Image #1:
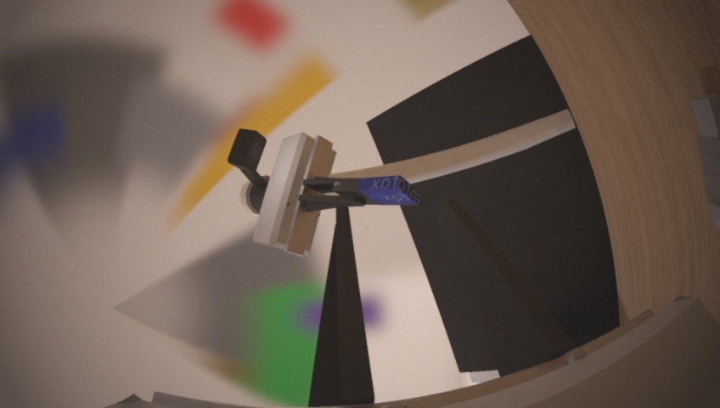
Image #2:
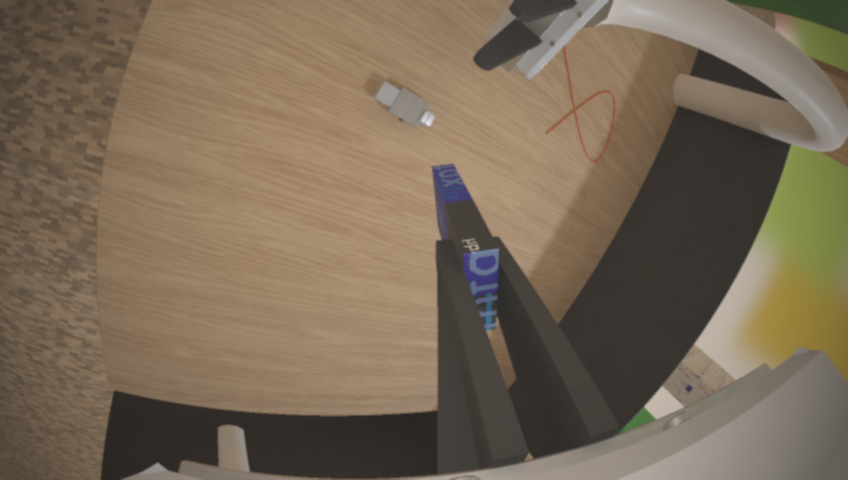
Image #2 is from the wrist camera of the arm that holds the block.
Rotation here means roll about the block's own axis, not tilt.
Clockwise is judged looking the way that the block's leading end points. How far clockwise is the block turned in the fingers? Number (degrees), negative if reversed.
-5
